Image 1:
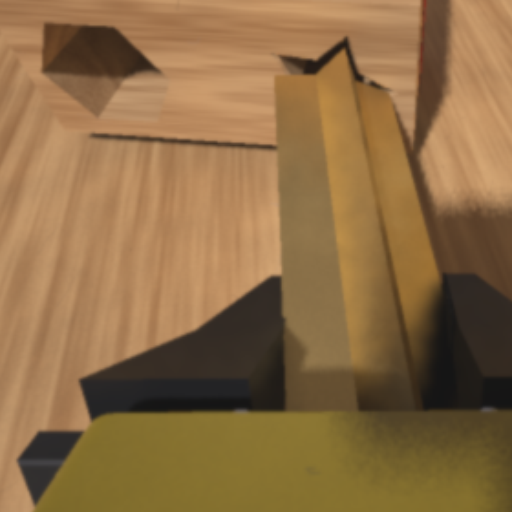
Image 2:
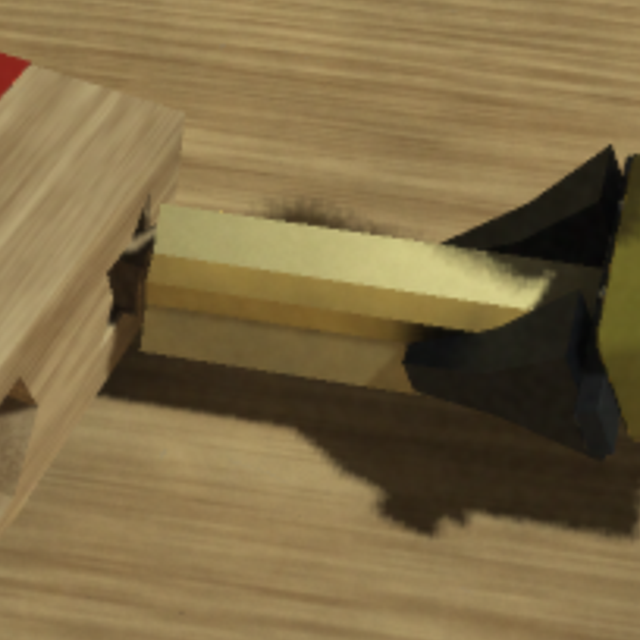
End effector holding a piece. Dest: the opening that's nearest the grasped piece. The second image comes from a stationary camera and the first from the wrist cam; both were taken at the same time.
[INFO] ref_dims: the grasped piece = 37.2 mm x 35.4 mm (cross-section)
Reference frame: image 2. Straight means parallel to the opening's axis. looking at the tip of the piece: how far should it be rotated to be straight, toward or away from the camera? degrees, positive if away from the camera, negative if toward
+11°

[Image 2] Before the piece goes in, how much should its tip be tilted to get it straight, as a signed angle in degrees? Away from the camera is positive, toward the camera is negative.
+11°

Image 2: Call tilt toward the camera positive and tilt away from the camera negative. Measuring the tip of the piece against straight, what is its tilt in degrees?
+11°

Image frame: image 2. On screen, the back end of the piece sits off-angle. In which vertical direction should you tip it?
Down

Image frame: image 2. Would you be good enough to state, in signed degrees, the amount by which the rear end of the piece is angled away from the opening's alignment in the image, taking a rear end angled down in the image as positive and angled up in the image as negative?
-10°

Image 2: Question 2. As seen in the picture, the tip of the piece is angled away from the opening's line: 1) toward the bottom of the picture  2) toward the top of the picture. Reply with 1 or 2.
1
